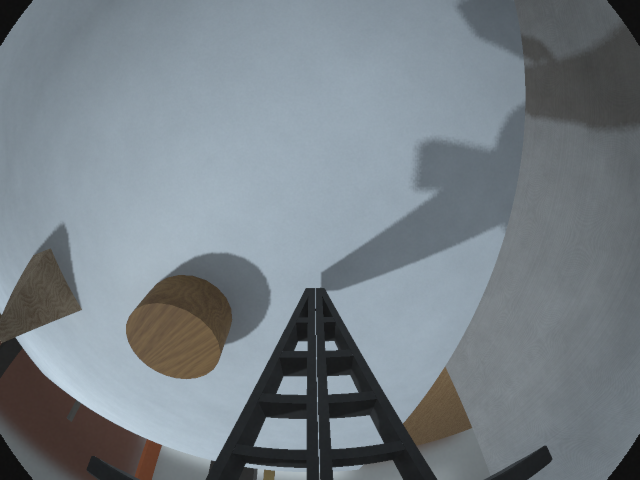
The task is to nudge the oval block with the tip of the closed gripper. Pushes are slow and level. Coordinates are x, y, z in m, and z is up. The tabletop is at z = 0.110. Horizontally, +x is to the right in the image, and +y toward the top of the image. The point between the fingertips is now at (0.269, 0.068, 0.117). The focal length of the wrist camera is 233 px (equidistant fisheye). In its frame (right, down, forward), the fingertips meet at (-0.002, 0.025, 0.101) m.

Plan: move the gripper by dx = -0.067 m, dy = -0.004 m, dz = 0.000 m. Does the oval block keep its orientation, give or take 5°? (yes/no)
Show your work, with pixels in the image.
The push goes from (315, 297) to (183, 298).
In the image, it goes mostly left.
The center of mass is at (175, 333). Projected to the push's height, it's at (178, 327).
The push's line passes above the center of mass.
Pushing left, above the center of mass, turns it counterclockwise.
Answer: no
